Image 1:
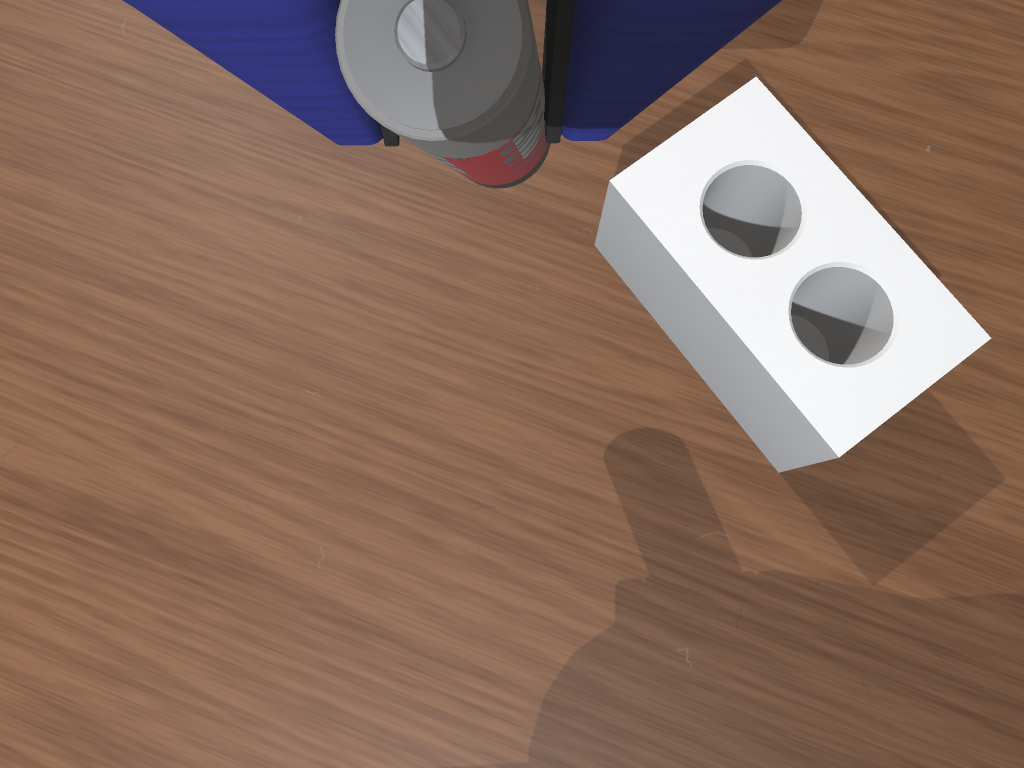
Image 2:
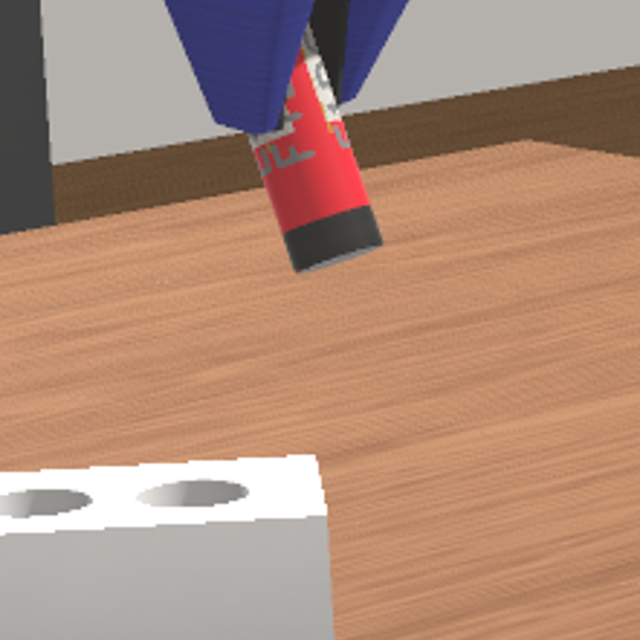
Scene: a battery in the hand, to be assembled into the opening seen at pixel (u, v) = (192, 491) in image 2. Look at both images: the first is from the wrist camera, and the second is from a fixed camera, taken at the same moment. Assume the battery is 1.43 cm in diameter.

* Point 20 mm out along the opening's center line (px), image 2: [184, 355]
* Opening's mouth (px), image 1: [753, 209]
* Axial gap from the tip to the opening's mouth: 25.5 mm
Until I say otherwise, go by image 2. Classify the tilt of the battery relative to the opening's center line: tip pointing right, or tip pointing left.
Right
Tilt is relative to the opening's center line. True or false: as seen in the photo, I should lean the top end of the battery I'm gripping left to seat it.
False
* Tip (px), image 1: [498, 134]
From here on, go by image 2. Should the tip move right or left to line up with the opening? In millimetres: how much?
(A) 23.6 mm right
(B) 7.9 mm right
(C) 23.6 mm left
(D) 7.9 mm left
C
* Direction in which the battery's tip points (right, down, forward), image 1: [0.08, -0.18, 0.98]
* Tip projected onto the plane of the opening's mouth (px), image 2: [348, 423]
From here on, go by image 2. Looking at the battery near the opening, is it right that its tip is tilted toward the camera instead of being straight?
Yes
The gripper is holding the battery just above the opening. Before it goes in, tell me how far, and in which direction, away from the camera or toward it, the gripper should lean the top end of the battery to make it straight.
15.5 degrees, toward the camera
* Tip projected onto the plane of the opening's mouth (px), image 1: [504, 212]
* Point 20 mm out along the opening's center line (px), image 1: [793, 150]
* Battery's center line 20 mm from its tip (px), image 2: [297, 136]
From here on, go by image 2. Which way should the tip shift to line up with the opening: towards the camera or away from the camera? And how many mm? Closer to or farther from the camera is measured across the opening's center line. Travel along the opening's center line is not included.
Towards, 33.9 mm
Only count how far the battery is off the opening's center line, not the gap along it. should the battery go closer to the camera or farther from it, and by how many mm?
closer to the camera, 33.9 mm
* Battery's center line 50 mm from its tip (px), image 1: [432, 35]
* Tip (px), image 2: [339, 260]
